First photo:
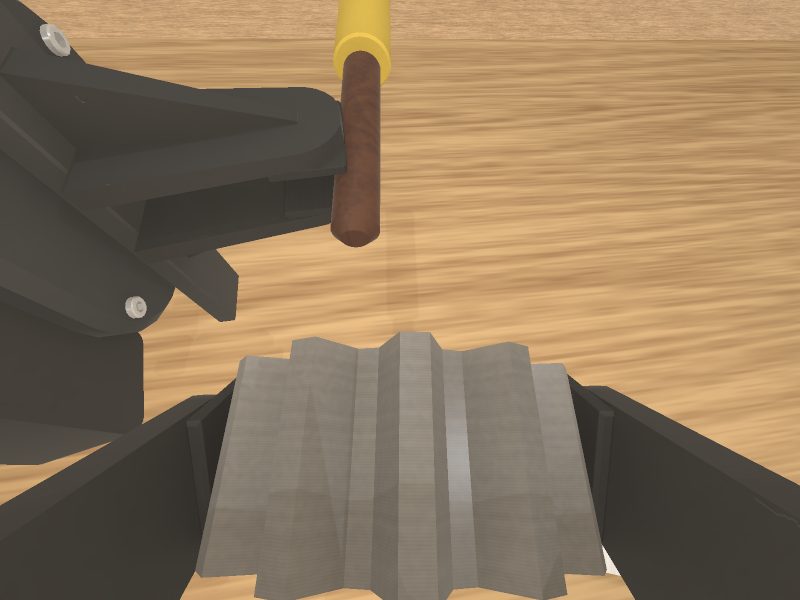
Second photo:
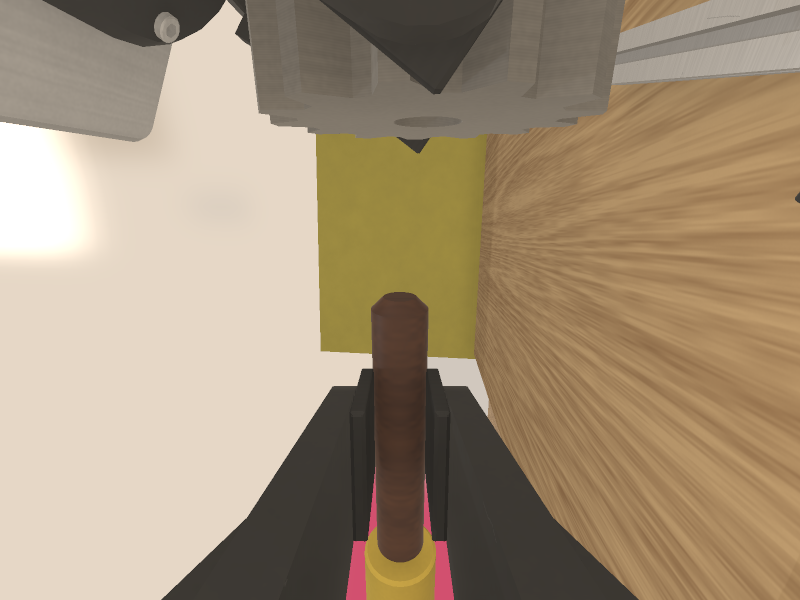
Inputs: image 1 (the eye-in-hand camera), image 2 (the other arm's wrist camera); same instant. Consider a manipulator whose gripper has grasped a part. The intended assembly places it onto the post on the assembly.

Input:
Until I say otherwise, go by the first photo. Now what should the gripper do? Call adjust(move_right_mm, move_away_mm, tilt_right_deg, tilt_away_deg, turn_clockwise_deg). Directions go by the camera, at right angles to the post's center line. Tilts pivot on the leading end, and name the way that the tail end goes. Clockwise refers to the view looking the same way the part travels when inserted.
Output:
adjust(-8.3, -3.9, 2, 0, 0)
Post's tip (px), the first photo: (355, 239)
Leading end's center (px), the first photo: (400, 386)
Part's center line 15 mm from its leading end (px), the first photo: (400, 487)
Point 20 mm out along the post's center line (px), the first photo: (351, 338)
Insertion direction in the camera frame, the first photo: [-0.02, -0.90, 0.44]
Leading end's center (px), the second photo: (427, 122)
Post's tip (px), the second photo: (399, 296)
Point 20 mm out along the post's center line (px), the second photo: (399, 165)
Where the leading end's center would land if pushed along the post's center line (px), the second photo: (424, 284)
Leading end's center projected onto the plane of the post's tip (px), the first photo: (397, 251)
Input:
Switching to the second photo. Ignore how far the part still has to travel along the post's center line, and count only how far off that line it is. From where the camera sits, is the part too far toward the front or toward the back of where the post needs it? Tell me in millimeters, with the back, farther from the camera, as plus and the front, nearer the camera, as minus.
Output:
+8.1 mm
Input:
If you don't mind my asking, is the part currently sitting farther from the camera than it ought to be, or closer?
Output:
farther
